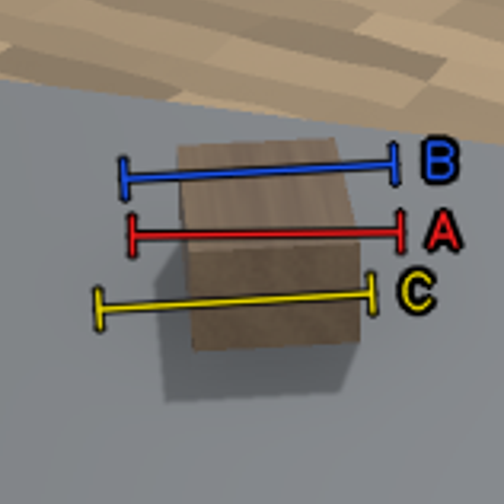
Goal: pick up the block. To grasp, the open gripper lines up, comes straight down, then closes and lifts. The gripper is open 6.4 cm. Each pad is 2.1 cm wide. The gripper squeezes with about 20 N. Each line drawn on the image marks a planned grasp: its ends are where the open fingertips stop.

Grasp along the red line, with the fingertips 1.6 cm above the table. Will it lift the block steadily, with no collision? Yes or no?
Yes
